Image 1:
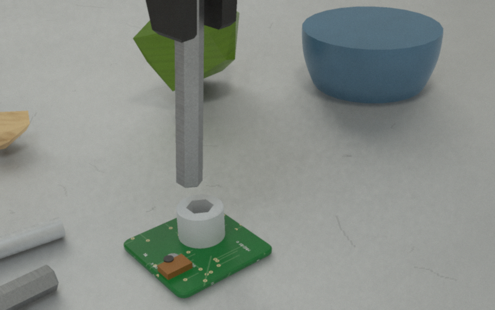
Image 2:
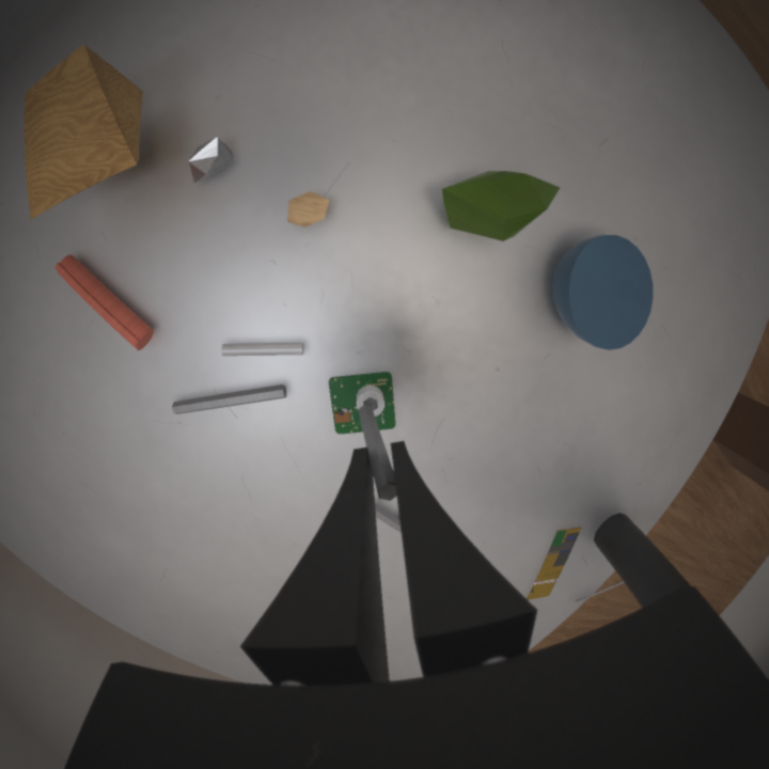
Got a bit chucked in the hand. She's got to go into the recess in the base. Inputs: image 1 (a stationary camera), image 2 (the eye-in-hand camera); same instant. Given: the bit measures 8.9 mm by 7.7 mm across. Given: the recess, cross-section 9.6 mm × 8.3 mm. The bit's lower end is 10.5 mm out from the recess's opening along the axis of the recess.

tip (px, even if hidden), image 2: [365, 411]
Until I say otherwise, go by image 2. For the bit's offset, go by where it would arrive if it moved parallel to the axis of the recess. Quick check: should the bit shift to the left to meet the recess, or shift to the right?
It should shift to the right.
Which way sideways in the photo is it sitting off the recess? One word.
left
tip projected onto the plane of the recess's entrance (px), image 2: [364, 404]
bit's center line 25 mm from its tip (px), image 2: [370, 430]
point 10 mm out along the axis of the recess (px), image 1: [198, 181]
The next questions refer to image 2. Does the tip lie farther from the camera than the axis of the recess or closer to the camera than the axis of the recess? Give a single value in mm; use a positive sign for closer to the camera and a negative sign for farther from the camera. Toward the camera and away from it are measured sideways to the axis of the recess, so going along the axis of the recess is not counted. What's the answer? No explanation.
0.3
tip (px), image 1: [189, 182]
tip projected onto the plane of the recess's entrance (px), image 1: [191, 209]
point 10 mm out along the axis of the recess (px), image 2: [371, 411]
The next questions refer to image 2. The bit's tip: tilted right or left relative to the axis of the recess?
left
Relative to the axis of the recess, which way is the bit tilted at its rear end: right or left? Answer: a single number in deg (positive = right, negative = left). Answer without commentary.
4
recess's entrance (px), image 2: [370, 404]
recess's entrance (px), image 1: [199, 206]
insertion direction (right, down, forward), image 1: [0.02, 0.88, 0.48]
